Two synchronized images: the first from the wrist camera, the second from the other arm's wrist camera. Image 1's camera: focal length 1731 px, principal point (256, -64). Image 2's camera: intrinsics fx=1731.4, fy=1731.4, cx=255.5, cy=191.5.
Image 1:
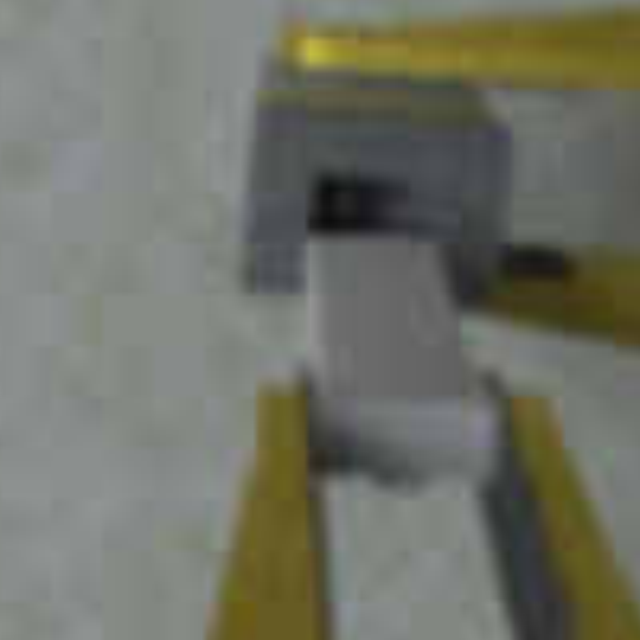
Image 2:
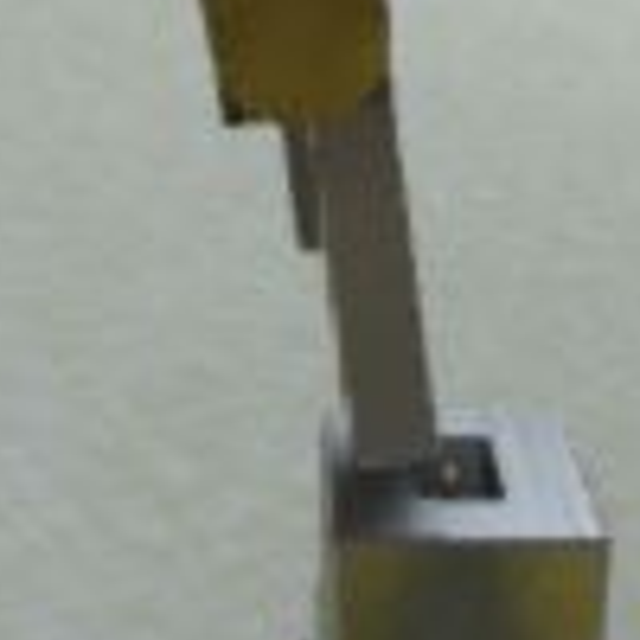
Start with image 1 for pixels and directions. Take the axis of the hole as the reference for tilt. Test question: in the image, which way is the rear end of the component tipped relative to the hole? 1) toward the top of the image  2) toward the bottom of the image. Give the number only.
2
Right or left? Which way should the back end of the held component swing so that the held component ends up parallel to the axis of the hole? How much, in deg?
0.1 deg right
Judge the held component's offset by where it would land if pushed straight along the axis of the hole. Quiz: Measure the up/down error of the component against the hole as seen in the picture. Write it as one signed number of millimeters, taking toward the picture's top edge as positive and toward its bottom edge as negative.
-4.0 mm
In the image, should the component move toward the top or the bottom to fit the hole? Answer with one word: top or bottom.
top
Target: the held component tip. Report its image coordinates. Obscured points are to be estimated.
(370, 264)
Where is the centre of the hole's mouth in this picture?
(376, 210)
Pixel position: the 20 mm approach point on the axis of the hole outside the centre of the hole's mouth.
(400, 276)
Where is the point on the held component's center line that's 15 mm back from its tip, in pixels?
(387, 350)
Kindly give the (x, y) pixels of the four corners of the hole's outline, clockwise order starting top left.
(313, 172), (445, 184), (438, 248), (306, 237)
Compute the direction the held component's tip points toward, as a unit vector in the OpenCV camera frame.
[-0.02, -0.23, 0.97]
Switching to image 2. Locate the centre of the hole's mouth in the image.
(454, 465)
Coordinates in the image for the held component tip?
(389, 432)
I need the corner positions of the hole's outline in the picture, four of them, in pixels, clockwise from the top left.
(404, 433), (489, 434), (508, 502), (415, 500)
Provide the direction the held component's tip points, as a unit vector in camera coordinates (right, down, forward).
[0.15, 0.96, 0.23]
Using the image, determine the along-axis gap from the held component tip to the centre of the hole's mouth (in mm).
2.0
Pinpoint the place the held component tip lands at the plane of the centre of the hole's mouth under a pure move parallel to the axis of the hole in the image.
(388, 463)
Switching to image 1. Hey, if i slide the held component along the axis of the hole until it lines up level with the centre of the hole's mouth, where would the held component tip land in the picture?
(368, 258)
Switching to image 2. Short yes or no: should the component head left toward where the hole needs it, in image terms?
No
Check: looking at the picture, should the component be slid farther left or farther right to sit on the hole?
Farther right
